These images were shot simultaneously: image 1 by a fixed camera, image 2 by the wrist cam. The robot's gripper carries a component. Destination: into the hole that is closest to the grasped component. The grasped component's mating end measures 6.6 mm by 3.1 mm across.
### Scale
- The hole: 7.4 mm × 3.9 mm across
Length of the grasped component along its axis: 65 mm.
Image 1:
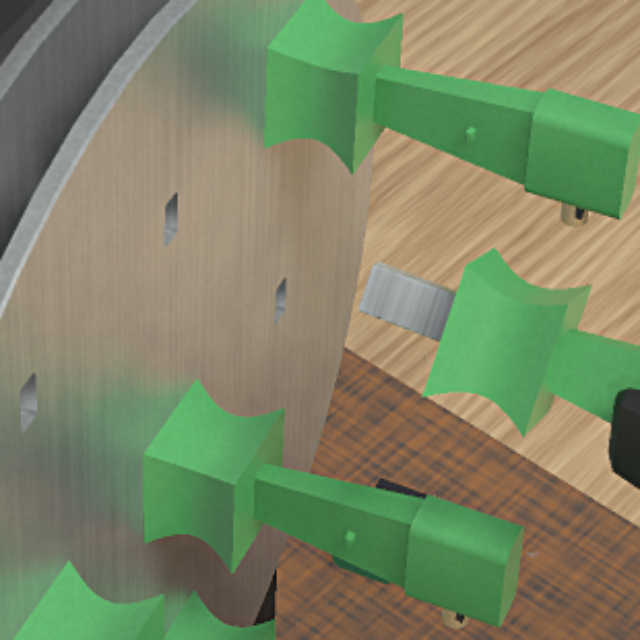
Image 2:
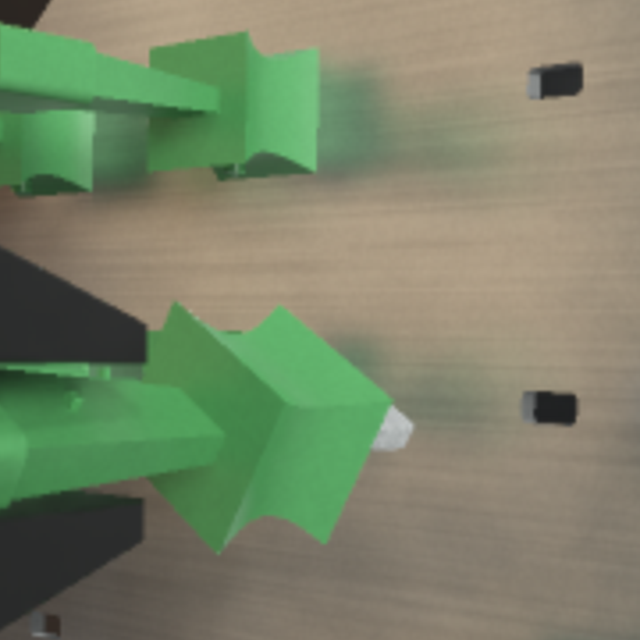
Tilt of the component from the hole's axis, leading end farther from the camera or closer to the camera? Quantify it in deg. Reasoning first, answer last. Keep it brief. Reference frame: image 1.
If it were straight, the component would be seen about 75° from end-on
It's seen about 78° from end-on
Its rear end leans 78 - 75 = 3° farther from the camera, so its leading end points closer to the camera
Answer: 3° closer
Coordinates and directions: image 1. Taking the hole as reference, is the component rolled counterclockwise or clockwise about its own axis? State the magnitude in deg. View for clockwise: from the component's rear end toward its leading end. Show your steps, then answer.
Across its leading end, its midline runs from (360, 309) to (376, 262)
Matched to the hole, that would run from (365, 304) to (371, 267)
So it's rolled about 30° clockwise
Answer: 30° clockwise
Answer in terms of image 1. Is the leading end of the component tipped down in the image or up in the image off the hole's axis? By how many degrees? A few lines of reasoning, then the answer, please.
Leading end at (368, 285)
30 mm back along its center line: (582, 367)
If it were straight, that would be at (584, 353)
The difference has a component of 14.2 px down in the image
At about 7.87 px/mm, that's 14.2 / 7.87 = 1.8 mm
Its rear end leans asin(1.8 / 30) = 3° that way, so its leading end points up in the image
Answer: 3° up
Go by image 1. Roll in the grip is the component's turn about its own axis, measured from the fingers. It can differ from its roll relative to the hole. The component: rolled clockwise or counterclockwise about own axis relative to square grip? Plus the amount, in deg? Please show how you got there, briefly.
Across its leading end, its midline runs from (360, 309) to (376, 262)
Square in the fingers, that would run from (365, 304) to (371, 267)
So it's rolled about 30° clockwise
Answer: 30° clockwise
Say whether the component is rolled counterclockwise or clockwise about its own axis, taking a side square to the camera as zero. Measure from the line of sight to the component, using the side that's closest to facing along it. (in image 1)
counterclockwise
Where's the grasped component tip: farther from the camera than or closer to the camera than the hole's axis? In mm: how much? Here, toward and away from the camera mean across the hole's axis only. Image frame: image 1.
1.7 mm farther
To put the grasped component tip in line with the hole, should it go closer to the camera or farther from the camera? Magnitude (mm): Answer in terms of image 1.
1.7 mm closer
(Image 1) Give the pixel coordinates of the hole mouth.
(171, 219)
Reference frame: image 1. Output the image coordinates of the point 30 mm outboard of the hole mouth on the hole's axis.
(378, 285)
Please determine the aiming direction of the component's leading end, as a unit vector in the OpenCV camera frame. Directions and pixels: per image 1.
[-0.92, -0.33, 0.20]
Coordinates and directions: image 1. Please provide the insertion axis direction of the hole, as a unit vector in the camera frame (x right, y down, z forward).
[-0.93, -0.27, 0.25]
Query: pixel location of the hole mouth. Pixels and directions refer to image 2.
(548, 408)
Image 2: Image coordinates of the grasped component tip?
(389, 420)
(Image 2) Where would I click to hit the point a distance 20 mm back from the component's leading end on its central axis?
(249, 423)
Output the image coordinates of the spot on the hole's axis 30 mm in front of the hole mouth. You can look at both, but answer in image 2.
(391, 412)
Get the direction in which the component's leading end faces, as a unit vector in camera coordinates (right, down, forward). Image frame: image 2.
[0.77, 0.02, 0.64]
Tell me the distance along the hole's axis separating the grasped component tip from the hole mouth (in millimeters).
28.3
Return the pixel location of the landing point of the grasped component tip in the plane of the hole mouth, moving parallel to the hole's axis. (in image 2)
(537, 415)
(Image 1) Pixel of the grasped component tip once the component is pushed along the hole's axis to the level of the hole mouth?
(174, 224)
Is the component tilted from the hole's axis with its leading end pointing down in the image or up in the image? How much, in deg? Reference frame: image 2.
0°
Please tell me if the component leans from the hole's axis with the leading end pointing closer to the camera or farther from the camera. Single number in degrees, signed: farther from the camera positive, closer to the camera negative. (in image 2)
-5
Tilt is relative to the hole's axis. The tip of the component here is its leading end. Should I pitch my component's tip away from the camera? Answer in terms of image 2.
Yes.
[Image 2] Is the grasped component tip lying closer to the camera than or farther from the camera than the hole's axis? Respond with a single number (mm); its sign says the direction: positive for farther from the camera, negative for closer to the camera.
+1.6
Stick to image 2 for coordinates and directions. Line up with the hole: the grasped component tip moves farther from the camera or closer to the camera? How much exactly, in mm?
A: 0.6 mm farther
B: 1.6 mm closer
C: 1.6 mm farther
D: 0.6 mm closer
B
